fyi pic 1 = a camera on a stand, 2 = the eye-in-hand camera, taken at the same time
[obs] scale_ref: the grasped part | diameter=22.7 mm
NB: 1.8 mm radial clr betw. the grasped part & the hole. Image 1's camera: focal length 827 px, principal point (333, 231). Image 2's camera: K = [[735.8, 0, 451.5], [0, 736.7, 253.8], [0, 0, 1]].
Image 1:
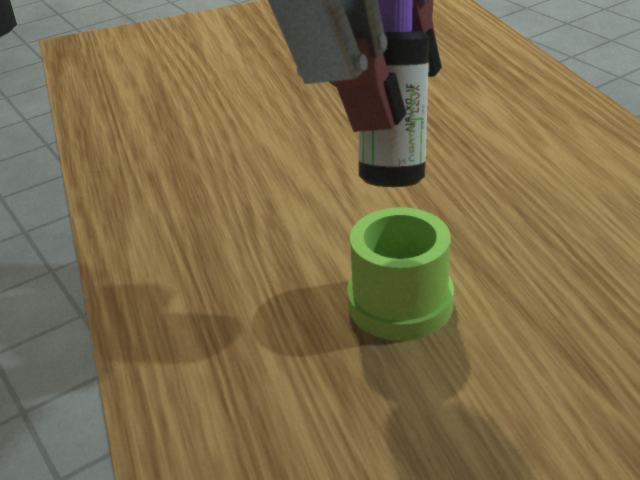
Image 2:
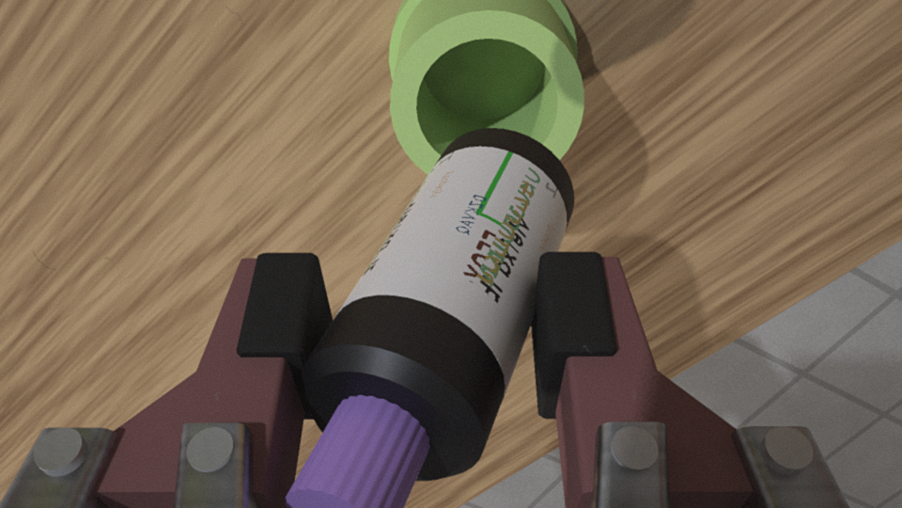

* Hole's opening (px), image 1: (400, 236)
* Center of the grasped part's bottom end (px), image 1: (391, 180)
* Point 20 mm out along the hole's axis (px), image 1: (399, 189)
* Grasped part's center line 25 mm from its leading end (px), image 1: (392, 107)
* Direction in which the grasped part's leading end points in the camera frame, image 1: [0.00, 0.96, 0.29]
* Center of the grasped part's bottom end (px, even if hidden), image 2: (507, 184)
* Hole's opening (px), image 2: (486, 108)
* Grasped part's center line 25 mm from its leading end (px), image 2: (455, 285)
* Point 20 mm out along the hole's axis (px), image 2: (491, 158)
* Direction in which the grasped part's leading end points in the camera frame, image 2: [0.33, -0.62, 0.71]
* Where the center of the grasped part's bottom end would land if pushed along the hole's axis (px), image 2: (499, 118)
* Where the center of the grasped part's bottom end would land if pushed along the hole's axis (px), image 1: (392, 238)
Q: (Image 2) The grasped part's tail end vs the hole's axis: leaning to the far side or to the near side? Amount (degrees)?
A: Far side, 3.7°
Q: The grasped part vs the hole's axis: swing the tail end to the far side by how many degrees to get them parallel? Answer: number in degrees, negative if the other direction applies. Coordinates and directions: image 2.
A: -3.7
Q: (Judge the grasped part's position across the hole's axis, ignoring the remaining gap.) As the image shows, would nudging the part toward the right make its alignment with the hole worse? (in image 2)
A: Yes
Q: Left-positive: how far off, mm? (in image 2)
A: -2.2 mm
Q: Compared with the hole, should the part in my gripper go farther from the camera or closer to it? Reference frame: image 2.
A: It should go closer to the camera.
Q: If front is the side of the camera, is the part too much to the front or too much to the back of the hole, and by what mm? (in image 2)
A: Too much to the back, 2.4 mm.
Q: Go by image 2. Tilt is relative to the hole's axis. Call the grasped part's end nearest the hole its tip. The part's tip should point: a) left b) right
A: a
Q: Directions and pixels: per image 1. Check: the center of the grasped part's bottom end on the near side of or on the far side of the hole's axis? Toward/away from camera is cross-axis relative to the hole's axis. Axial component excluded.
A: Near side
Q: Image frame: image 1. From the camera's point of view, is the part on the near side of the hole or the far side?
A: The near side.
